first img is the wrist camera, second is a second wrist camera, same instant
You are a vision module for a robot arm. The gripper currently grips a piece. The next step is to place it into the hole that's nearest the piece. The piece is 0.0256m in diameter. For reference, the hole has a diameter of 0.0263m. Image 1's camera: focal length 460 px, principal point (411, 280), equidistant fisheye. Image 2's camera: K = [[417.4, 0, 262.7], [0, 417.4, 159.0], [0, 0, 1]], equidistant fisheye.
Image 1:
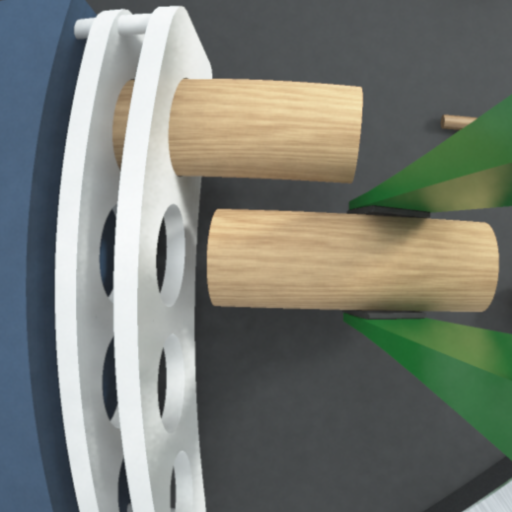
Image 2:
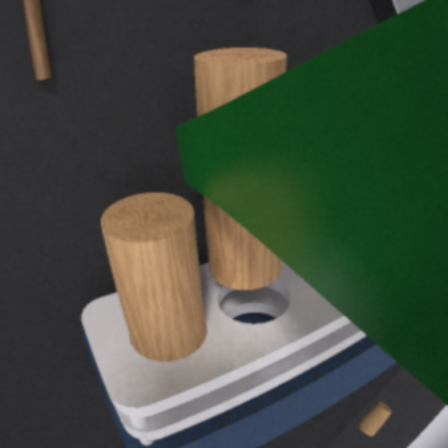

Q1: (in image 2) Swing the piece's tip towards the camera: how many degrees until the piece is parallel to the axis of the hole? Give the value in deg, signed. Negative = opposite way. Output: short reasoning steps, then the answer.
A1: If it were straight, the piece would be seen about 51° from end-on
It's seen about 51° from end-on
Its tail end leans 51 - 51 = 0°
So: 0

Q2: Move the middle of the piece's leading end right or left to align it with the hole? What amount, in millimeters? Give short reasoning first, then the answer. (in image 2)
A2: Tip at (245, 265), hole at (254, 297)
Gap along the axis ≈ 11.2 mm
Pushed straight in, it lands at (246, 289)
Its miss has a component of 7.6 px left
Scale that way ≈ 2.75 px/mm
Offset = 7.6 / 2.75 = 2.8 mm
So: Right, 2.8 mm

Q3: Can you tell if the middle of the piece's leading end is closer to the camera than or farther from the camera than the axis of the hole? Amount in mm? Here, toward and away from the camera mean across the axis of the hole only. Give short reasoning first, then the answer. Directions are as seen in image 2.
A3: Image 2: tip at (245, 265), hole at (254, 297)
Image 1: tip at (217, 257), hole at (171, 255)
Let g be the gap along the axis, d the offset away from image 2's camera, and s the offset to the right in image 2
s ≈ -2.8 mm
In image 2 it looks 11.5 mm out along the axis: 0.73 g + 0.68 d + 0.01 s = 11.5
In image 1 it looks 12.3 mm out along the axis: 0.96 g + 0.25 d - 0.14 s = 12.3
Solving: g = 11.1 mm, d = 5.0 mm
So: Farther, 5.0 mm

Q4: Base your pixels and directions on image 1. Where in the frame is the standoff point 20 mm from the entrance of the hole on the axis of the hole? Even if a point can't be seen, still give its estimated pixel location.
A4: (246, 258)

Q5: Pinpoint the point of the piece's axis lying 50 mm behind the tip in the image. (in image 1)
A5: (401, 263)

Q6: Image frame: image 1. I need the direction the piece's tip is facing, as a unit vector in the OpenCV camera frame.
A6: [-0.97, -0.03, -0.23]

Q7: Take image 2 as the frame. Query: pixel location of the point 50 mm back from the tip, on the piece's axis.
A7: (241, 132)

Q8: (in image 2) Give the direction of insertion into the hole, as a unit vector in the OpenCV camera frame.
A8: [0.00, 0.91, 0.41]

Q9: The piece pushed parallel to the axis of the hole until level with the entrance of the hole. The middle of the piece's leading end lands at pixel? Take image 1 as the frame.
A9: (177, 255)

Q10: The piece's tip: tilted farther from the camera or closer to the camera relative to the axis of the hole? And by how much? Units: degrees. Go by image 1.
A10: 0°
